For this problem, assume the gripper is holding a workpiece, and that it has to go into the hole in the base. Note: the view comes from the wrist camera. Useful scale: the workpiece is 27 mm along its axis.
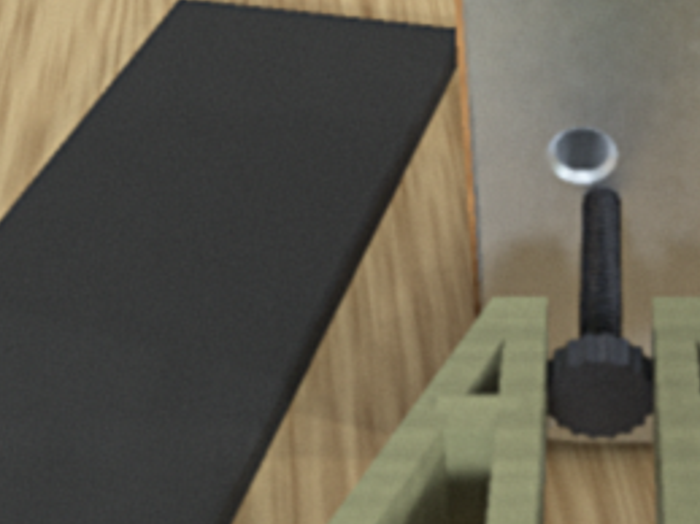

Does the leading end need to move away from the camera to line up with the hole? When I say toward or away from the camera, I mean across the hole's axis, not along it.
No
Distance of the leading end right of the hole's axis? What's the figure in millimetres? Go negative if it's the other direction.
+1.9
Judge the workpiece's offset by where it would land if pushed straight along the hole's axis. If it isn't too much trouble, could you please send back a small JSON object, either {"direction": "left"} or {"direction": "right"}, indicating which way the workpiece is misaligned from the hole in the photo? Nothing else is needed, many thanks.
{"direction": "right"}
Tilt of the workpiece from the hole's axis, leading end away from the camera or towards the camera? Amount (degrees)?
0°
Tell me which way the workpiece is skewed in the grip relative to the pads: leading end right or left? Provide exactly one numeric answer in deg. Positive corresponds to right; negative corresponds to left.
0
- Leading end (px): (601, 200)
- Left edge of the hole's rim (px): (554, 154)
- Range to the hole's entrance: 14.7 cm
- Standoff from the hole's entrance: 0.2 mm
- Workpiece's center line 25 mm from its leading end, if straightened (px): (601, 385)
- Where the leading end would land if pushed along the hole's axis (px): (601, 199)
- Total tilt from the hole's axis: 0°
